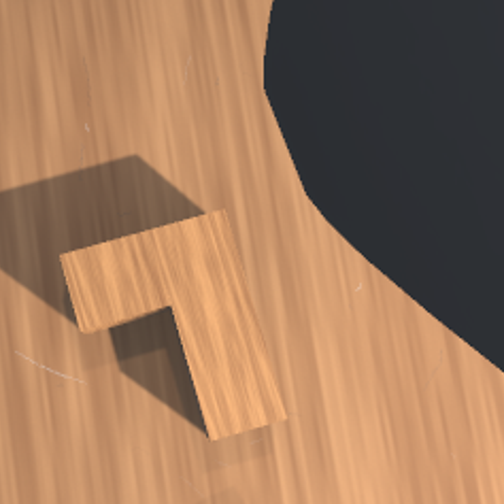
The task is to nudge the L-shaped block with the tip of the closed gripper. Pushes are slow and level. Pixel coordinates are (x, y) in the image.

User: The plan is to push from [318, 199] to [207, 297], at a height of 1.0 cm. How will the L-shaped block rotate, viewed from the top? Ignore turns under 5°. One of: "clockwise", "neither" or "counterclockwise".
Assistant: neither
